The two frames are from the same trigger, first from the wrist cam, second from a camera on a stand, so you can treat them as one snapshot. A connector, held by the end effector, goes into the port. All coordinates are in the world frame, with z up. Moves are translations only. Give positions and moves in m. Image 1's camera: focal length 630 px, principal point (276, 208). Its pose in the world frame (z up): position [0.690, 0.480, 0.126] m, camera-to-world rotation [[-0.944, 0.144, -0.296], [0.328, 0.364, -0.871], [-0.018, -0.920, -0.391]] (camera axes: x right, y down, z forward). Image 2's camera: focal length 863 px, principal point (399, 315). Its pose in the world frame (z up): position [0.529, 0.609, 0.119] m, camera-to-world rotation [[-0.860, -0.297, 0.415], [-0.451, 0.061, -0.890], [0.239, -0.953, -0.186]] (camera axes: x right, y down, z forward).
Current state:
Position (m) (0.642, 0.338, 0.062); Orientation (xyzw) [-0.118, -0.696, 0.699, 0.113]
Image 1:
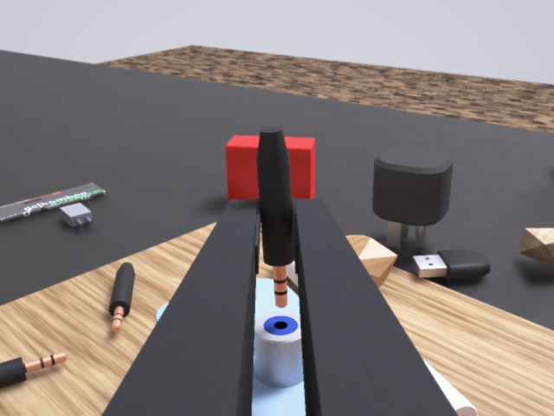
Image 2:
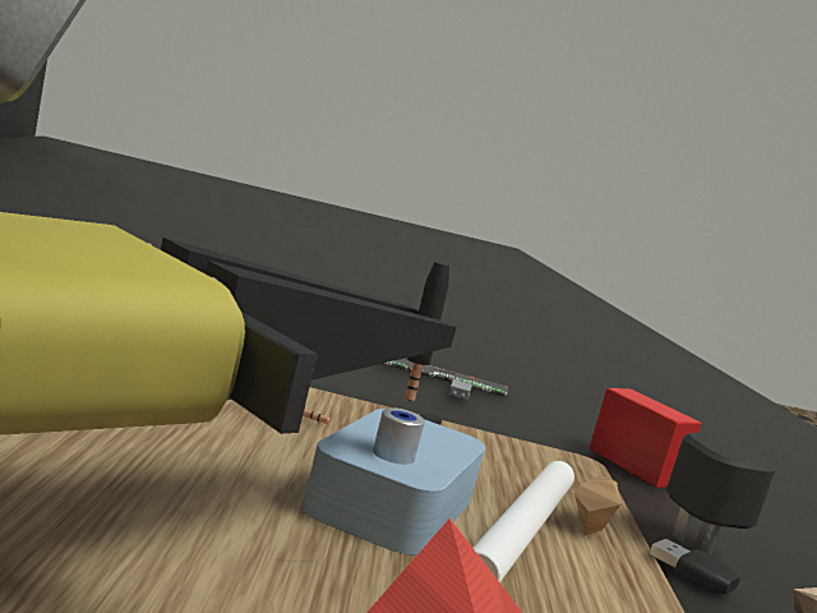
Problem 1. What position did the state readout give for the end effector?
(0.642, 0.338, 0.062)
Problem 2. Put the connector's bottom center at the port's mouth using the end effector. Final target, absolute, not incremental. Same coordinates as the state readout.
(0.642, 0.338, 0.056)
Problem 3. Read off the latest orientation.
[-0.118, -0.696, 0.699, 0.113]
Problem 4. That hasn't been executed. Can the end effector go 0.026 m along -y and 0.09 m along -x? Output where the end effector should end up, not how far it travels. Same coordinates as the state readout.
(0.552, 0.312, 0.062)
